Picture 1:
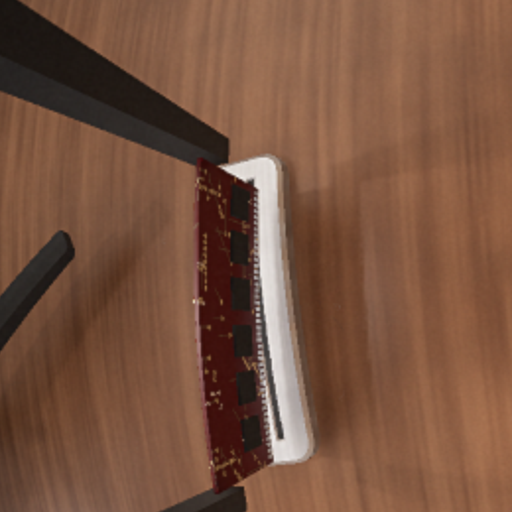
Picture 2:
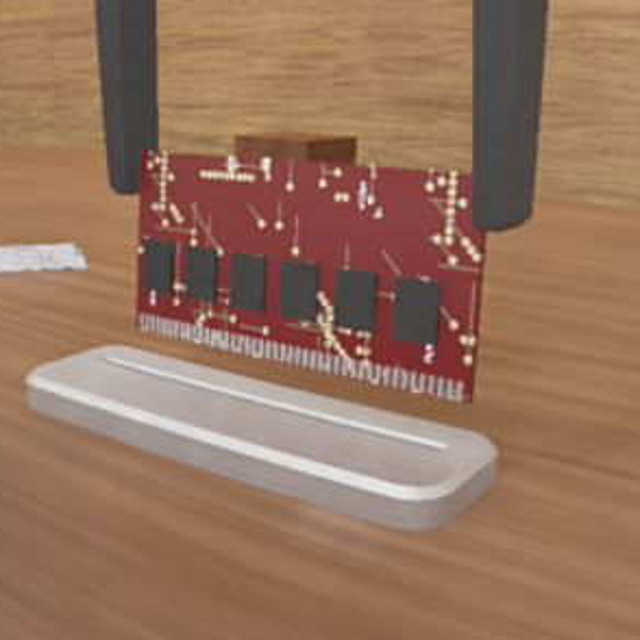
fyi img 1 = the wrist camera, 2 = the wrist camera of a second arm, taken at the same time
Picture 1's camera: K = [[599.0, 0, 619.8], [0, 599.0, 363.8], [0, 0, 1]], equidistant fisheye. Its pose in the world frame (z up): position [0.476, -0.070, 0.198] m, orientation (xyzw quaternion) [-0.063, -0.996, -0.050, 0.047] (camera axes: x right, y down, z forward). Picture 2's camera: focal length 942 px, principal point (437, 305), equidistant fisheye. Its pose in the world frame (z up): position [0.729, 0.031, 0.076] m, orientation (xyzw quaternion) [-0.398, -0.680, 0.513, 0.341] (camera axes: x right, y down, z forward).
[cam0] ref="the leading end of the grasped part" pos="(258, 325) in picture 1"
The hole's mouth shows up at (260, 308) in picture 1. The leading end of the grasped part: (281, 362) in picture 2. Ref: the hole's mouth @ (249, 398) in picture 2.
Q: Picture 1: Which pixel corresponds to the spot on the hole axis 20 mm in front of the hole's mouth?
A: (231, 309)
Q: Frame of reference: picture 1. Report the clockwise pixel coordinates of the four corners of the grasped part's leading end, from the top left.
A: (255, 196), (259, 195), (273, 454), (269, 455)
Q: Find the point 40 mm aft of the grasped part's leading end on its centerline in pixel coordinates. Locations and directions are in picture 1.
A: (201, 324)
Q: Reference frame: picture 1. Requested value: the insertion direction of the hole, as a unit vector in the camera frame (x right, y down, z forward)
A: [-0.10, -0.09, 0.99]
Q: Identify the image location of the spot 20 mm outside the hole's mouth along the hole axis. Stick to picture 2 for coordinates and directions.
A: (249, 307)
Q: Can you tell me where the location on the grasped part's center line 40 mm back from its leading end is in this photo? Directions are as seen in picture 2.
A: (290, 170)
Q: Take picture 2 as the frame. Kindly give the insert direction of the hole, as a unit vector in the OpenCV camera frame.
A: [-0.06, 0.97, 0.24]
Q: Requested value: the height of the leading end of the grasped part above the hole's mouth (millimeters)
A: 8.5 mm
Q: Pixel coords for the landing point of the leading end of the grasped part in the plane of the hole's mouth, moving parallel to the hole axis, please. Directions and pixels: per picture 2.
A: (281, 400)
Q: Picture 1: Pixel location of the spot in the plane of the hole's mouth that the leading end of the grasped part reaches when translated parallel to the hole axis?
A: (270, 324)
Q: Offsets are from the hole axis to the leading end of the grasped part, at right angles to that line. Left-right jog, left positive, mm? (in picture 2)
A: 6.8 mm
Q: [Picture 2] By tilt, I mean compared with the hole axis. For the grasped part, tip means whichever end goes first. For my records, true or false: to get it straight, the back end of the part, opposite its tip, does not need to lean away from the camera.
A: True
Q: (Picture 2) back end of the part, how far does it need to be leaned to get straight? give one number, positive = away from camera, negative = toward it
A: -4°
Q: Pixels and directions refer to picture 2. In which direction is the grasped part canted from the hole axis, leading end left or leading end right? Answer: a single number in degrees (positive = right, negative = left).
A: -2
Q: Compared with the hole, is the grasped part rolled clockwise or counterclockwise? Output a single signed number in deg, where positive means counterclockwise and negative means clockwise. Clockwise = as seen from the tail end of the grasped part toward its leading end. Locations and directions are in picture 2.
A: -4
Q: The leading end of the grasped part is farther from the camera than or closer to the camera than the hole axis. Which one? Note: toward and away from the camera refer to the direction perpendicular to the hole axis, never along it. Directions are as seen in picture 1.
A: Closer
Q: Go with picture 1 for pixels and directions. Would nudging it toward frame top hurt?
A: No
